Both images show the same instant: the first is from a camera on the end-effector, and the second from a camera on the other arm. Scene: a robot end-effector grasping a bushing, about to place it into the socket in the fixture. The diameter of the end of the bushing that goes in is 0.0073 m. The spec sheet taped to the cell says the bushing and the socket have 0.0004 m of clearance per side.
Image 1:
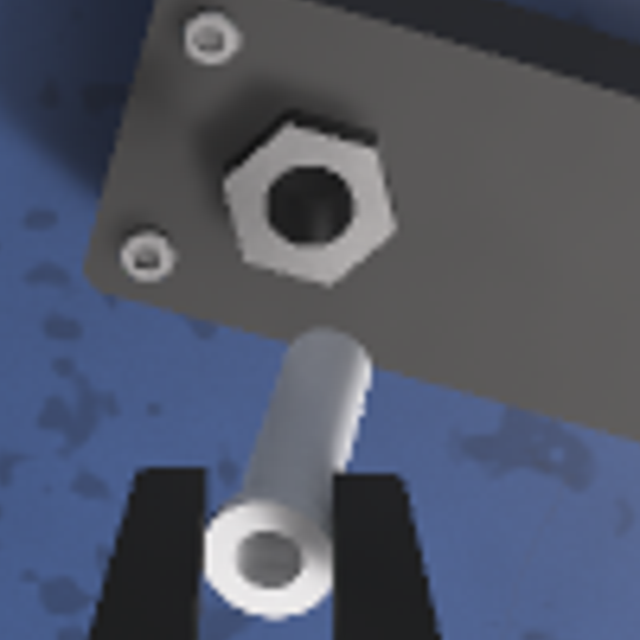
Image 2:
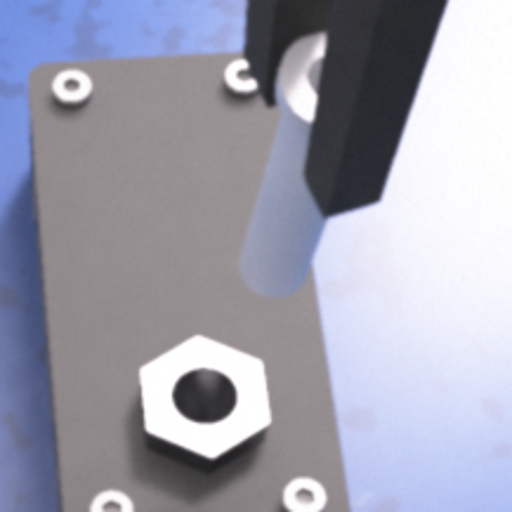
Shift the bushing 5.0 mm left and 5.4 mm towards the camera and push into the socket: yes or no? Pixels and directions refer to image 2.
No. Tilt the bushing's rear end 4 degrees left and 6 degrees away from the camera, pivoting on its tip. Then make that move, and guide it straight in.
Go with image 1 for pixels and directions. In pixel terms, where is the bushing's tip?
(327,368)
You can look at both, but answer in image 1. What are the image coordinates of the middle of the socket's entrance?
(309,206)
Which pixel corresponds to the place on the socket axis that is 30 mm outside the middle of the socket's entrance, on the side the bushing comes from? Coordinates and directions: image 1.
(297,361)
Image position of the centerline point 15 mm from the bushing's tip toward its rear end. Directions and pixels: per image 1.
(299,458)
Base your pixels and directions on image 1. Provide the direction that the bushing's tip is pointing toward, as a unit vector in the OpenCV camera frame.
[0.17, -0.55, 0.82]
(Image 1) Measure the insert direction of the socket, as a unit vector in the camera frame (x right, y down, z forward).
[0.05, -0.54, 0.84]
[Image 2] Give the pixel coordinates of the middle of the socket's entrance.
(204,395)
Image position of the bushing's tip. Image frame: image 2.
(273,266)
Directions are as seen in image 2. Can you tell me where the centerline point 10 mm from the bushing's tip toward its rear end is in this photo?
(291,211)
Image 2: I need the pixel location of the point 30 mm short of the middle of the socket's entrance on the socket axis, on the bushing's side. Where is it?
(231,222)
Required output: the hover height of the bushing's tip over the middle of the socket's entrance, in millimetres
17.6
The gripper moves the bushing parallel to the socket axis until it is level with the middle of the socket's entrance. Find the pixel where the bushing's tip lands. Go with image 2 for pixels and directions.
(254,363)
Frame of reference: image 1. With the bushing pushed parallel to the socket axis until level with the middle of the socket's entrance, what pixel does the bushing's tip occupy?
(332,277)
